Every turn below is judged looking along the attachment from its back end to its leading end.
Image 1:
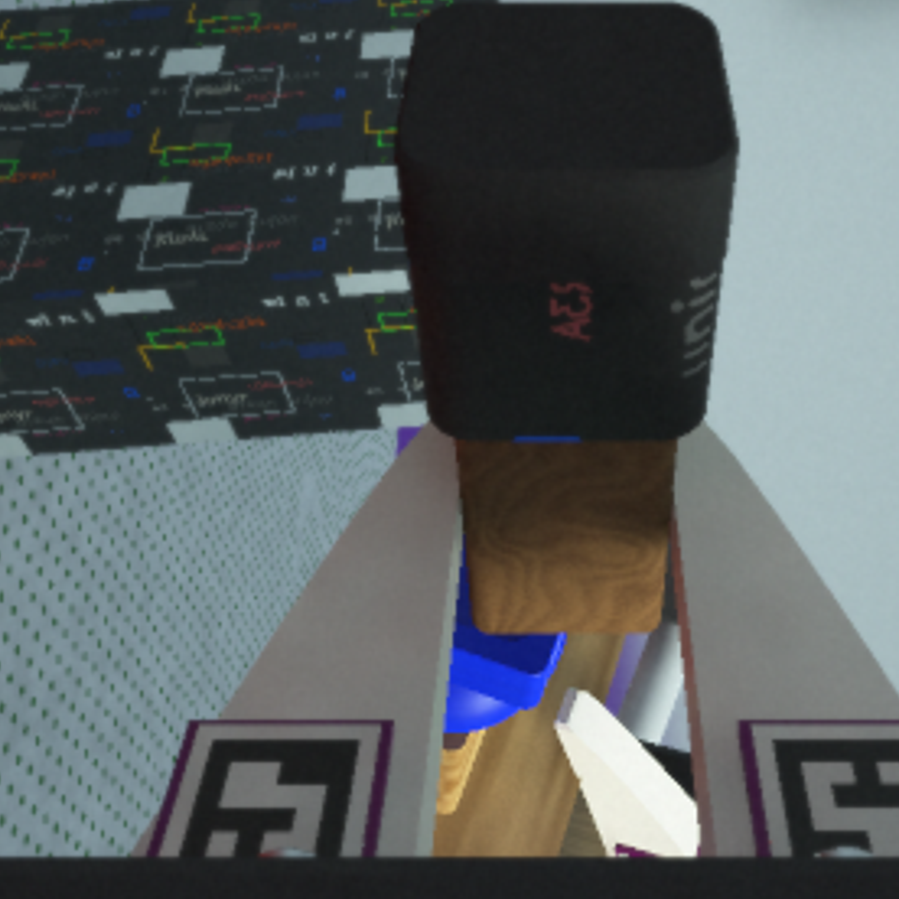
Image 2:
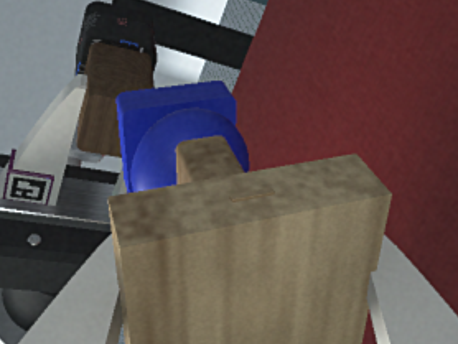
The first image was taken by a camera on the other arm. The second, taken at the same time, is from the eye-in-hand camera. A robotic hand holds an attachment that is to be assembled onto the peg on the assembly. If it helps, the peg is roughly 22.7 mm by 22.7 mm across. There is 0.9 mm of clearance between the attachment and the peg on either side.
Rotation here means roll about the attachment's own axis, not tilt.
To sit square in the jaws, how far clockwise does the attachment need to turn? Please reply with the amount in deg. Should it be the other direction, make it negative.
-2

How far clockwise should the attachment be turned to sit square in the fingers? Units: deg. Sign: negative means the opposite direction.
-2
